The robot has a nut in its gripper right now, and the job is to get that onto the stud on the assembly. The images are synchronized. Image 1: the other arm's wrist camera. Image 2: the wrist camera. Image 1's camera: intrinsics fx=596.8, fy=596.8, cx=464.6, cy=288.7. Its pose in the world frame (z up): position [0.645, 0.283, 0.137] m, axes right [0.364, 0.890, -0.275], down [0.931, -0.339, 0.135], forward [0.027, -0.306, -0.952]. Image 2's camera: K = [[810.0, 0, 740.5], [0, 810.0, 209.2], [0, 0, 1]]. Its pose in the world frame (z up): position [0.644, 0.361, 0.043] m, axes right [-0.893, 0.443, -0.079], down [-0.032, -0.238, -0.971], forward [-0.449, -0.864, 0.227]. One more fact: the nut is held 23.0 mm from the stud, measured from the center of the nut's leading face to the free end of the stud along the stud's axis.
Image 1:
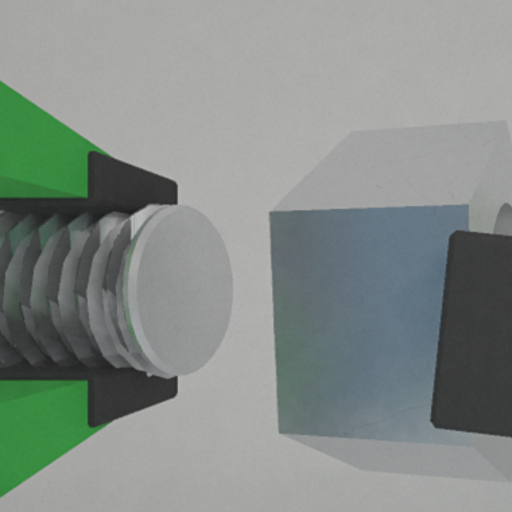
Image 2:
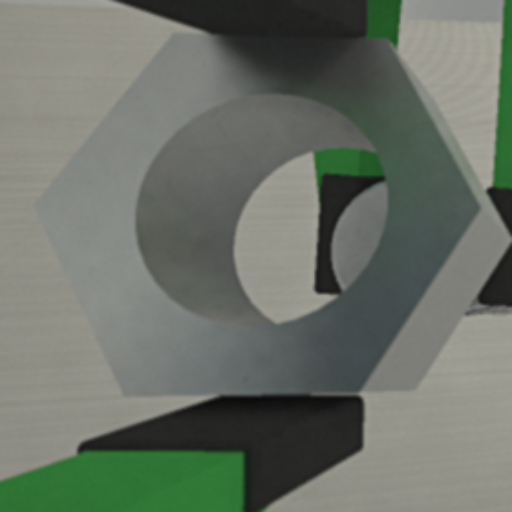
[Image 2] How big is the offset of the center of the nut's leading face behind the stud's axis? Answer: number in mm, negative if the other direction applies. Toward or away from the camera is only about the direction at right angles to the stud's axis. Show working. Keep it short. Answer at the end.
Image 2: leading end at (337, 239), stud at (406, 249)
Image 1: leading end at (354, 304), stud at (191, 290)
Let g be the gap along the axis, d the offset away from image 2's camera, and s the offset downward in image 2
s ≈ 0.2 mm
In image 2 it looks 8.4 mm out along the axis: 0.29 g + 0.96 d = 8.4
In image 1 it looks 19.4 mm out along the axis: 0.84 g - 0.04 d + 0.54 s = 19.4
Solving: g = 23.1 mm, d = 1.8 mm
So: 1.8
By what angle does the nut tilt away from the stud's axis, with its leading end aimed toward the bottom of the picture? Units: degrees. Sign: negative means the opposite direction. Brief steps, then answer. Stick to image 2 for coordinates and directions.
Leading end at (337, 239)
20 mm back along its center line: (265, 207)
If it were straight, that would be at (262, 228)
The difference has a component of 21.7 px toward the top of the picture
At about 9.58 px/mm, that's 21.7 / 9.58 = 2.3 mm
Its rear end leans asin(2.3 / 20) = 7° that way, so its leading end points toward the bottom of the picture
So: 7
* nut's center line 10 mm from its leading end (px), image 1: (427, 305)
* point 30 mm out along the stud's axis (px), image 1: (407, 290)
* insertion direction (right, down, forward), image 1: [-0.99, 0.00, 0.14]
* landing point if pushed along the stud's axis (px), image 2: (394, 248)
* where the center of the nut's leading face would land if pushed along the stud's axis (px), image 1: (191, 303)
